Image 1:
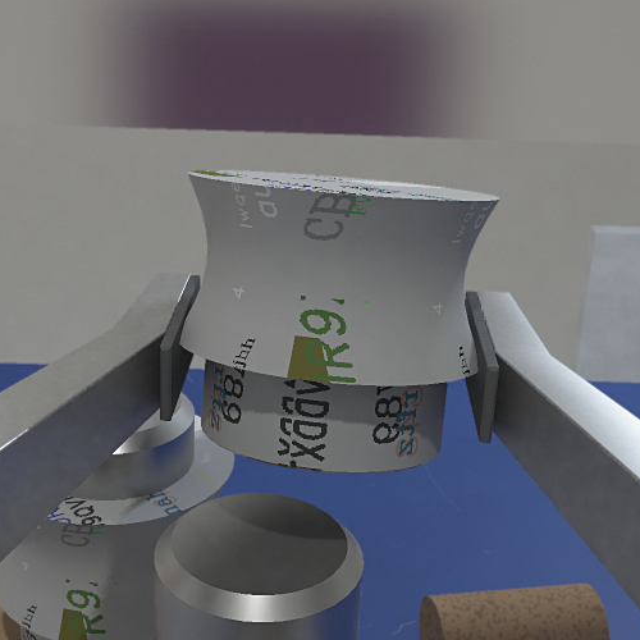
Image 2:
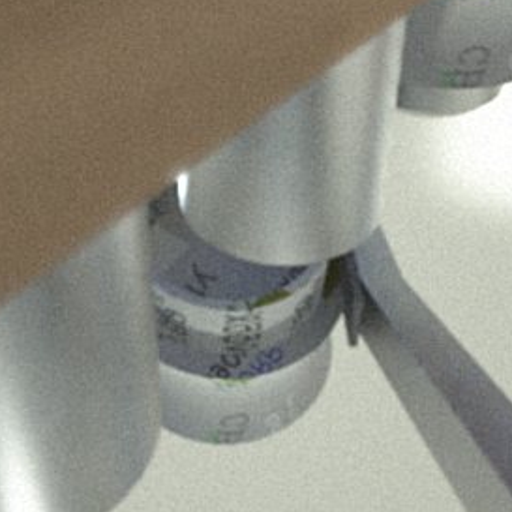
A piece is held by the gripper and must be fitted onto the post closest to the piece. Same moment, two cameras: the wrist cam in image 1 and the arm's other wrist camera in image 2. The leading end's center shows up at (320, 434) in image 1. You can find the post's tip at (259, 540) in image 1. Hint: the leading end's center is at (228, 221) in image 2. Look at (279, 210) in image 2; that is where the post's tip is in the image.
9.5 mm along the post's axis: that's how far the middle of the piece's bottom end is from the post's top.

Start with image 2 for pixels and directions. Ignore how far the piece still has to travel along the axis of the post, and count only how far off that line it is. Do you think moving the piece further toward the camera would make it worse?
No
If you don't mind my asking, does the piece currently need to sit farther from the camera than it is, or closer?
closer
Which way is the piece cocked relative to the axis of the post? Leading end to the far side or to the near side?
near side
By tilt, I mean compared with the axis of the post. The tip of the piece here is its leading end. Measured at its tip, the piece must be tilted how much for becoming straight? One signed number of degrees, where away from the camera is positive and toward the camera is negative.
+12°
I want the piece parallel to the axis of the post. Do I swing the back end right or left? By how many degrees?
2 degrees right
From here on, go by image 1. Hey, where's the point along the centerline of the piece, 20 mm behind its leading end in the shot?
(334, 277)
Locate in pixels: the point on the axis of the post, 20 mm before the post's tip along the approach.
(264, 389)
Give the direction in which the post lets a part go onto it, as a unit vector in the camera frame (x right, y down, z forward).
[-0.03, 0.95, 0.32]
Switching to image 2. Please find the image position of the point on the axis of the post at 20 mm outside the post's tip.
(275, 322)
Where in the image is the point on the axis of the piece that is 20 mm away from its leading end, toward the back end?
(224, 300)
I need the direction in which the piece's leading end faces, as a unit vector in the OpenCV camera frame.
[0.02, -0.71, -0.70]
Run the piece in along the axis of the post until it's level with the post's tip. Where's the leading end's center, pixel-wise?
(228, 167)
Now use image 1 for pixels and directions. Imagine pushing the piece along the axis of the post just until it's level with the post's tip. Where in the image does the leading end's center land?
(316, 500)
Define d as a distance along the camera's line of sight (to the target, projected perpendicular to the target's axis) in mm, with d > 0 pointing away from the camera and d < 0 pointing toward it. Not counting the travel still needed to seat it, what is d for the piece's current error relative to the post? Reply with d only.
9.6
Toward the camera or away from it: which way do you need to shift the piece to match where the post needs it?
Toward
